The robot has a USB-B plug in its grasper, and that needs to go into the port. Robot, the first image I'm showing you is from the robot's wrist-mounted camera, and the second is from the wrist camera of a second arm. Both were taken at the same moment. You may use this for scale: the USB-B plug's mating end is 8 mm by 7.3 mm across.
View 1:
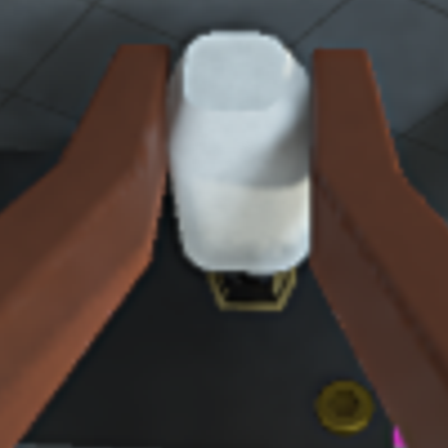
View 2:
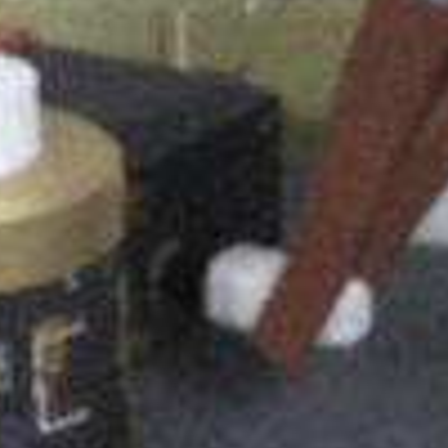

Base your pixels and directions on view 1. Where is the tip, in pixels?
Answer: (251, 271)
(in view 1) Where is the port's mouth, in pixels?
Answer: (252, 274)
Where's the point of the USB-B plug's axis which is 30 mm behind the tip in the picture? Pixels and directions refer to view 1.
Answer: (239, 130)
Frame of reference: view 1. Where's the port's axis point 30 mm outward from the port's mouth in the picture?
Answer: (242, 135)
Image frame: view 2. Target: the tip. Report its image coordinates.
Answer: (172, 269)
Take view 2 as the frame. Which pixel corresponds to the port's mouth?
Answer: (167, 269)
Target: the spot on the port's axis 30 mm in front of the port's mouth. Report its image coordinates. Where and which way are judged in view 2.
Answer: (303, 304)
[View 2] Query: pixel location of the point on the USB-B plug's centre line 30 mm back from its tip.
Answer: (309, 304)
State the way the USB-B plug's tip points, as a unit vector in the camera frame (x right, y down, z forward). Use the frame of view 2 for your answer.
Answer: [-0.83, -0.26, 0.49]
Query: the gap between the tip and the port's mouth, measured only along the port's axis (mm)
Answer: 1 mm
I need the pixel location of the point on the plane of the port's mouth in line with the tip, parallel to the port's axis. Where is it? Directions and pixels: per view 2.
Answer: (167, 268)
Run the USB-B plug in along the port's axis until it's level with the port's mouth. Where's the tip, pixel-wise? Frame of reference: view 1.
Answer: (251, 275)
